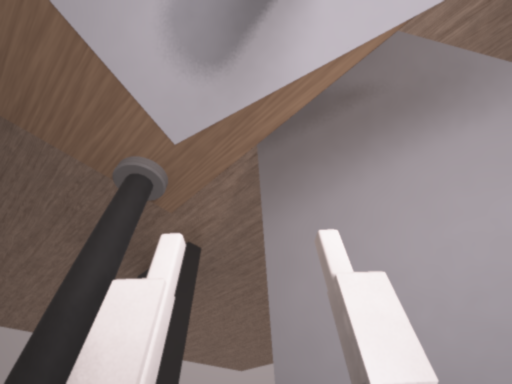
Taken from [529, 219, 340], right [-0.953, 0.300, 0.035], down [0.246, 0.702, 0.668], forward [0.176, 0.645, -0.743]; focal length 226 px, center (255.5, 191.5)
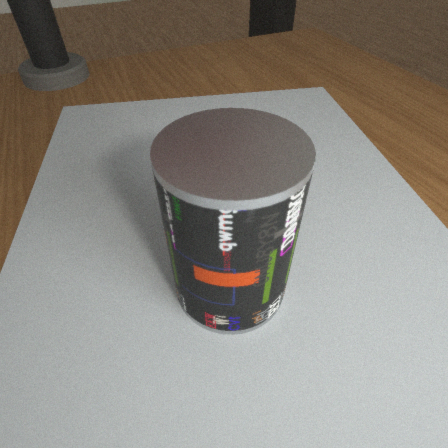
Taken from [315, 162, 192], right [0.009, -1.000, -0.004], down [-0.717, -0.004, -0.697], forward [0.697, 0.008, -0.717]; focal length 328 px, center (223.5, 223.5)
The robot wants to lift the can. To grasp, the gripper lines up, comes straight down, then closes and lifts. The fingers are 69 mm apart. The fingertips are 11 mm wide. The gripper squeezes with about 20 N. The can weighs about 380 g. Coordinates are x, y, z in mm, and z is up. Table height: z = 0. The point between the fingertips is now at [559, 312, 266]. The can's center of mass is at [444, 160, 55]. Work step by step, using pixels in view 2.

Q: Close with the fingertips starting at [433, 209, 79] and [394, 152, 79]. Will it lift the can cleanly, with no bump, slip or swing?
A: Open fingertips: [133, 211] and [250, 278]
Their height above the table: 79 mm
Way in: clear.
The fingers overlap it by 31 mm from their tips.
They meet a corner or a slope.
That's too steep for friction to hold.
Answer: No.
